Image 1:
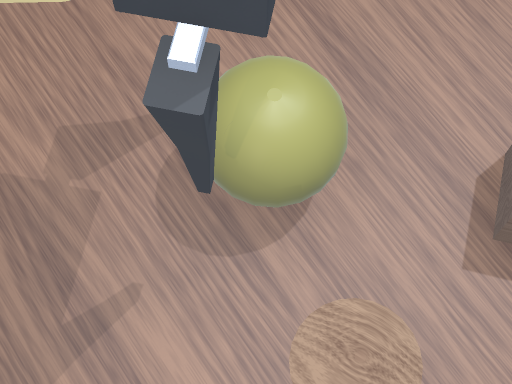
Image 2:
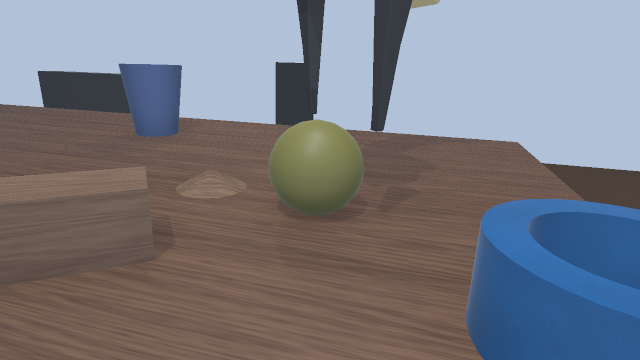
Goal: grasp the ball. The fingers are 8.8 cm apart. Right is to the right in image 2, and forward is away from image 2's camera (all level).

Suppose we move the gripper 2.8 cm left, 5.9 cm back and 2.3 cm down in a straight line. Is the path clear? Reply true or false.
false
